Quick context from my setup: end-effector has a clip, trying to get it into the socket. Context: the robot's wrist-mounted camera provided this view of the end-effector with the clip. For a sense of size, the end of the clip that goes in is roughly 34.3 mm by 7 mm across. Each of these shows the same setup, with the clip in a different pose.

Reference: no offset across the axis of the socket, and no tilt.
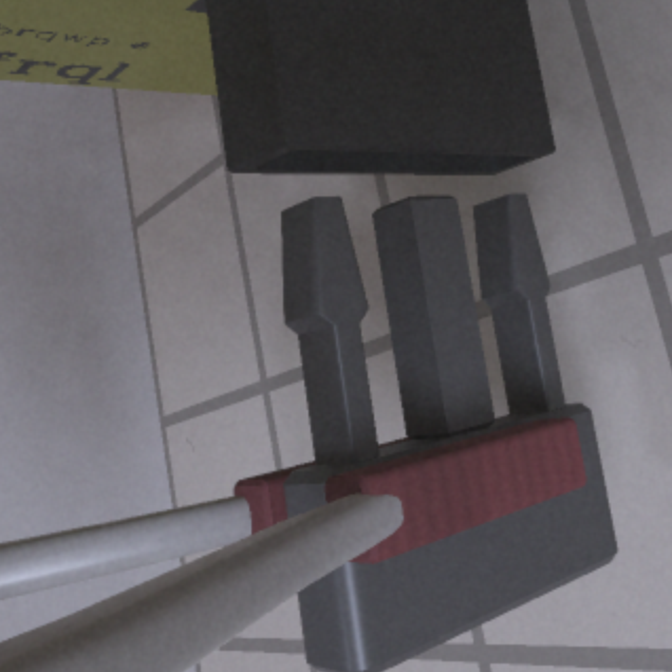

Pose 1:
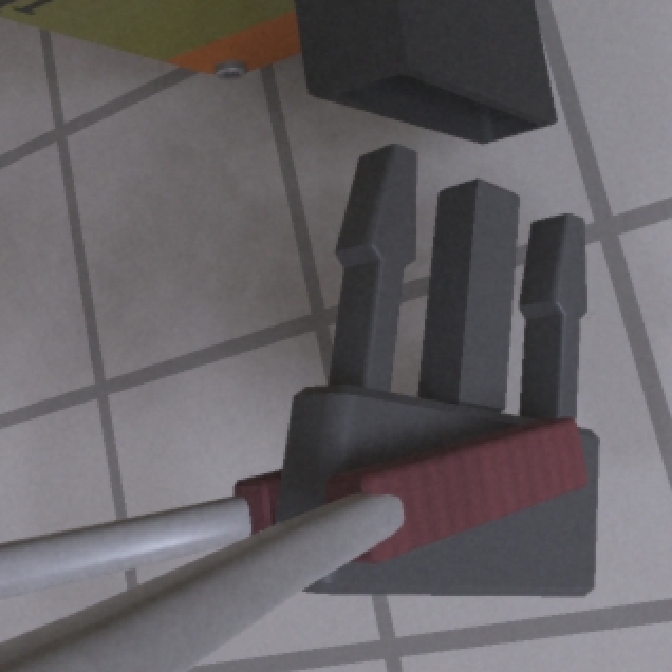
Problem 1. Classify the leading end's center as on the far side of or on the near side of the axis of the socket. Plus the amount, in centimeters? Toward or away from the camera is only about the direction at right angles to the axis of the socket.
far side, 0.57 cm
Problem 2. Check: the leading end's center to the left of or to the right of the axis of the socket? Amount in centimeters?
right, 0.16 cm
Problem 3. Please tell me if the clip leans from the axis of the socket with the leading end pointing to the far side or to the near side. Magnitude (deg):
far side, 11 deg
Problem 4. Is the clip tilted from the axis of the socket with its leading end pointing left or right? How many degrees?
right, 14 deg
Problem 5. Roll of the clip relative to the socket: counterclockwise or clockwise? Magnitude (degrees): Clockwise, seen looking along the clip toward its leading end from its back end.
counterclockwise, 20 deg
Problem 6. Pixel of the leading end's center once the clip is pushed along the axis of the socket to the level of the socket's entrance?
x=467, y=122
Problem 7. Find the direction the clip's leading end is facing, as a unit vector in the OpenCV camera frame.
[0.08, -0.93, 0.35]
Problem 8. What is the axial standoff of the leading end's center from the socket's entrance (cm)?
0.85 cm

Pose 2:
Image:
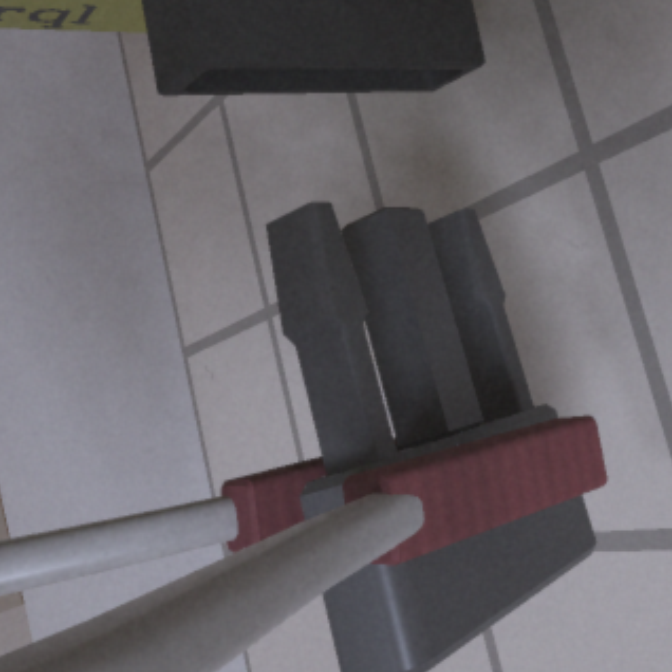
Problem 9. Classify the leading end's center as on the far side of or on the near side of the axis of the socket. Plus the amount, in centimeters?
near side, 0.21 cm
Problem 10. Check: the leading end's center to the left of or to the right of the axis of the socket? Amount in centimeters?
right, 0.22 cm
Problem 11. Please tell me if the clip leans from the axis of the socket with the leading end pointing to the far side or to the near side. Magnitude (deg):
far side, 7 deg
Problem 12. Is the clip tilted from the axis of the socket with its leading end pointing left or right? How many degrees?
left, 4 deg
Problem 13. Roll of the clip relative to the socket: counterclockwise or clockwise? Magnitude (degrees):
clockwise, 19 deg
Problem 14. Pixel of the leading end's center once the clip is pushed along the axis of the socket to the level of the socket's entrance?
x=352, y=71
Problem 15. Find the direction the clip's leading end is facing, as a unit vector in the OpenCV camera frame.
[-0.29, -0.93, 0.23]
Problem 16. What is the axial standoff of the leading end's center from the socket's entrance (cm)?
1.75 cm

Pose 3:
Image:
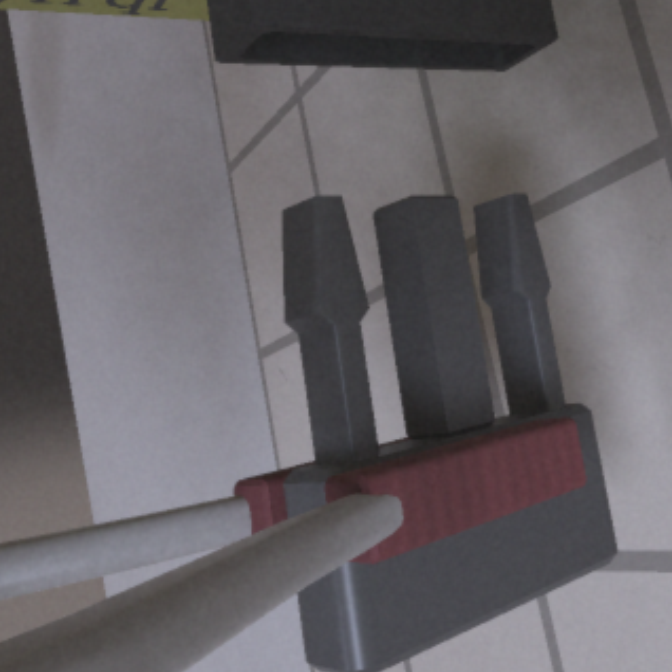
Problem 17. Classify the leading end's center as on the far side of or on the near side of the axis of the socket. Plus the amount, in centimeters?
far side, 0.19 cm
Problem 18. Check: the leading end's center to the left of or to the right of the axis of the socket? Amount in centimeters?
left, 0.11 cm
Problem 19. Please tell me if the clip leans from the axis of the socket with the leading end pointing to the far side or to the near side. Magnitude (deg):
0 deg
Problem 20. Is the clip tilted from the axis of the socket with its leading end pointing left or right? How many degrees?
right, 1 deg
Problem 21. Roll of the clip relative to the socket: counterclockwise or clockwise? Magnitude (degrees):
clockwise, 9 deg
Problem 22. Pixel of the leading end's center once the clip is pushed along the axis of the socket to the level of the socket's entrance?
x=390, y=58
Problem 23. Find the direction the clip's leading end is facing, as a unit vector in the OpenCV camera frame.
[-0.17, -0.97, 0.18]
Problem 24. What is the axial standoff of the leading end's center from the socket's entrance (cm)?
1.71 cm

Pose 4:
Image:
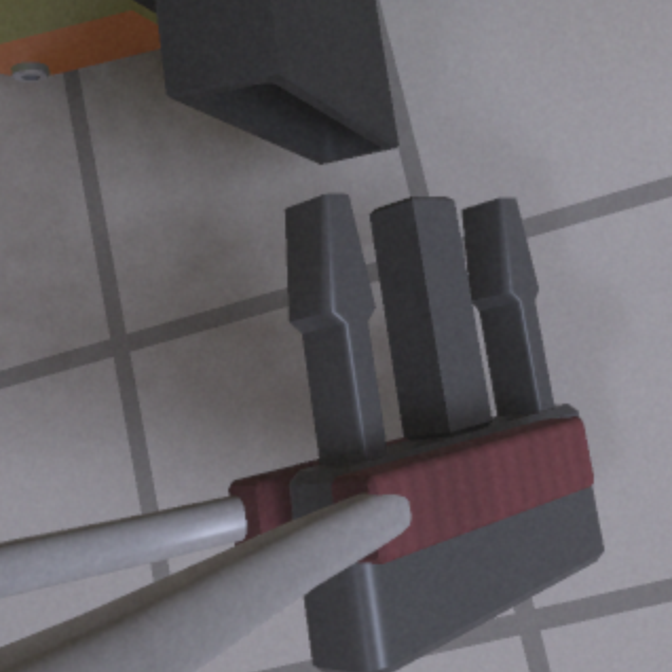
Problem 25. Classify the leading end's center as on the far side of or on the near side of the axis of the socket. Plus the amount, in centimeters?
far side, 0.04 cm
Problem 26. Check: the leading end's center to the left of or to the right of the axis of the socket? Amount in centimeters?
right, 1.07 cm
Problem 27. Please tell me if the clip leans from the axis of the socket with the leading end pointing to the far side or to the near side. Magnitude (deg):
0 deg
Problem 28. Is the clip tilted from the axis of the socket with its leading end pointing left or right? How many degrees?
0 deg
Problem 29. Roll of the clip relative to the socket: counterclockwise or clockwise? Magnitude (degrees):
counterclockwise, 30 deg
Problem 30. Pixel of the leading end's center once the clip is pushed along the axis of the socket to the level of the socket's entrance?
x=397, y=115
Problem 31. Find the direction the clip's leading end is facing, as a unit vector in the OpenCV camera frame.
[-0.17, -0.97, 0.18]
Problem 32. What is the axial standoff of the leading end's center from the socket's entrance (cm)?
1.03 cm
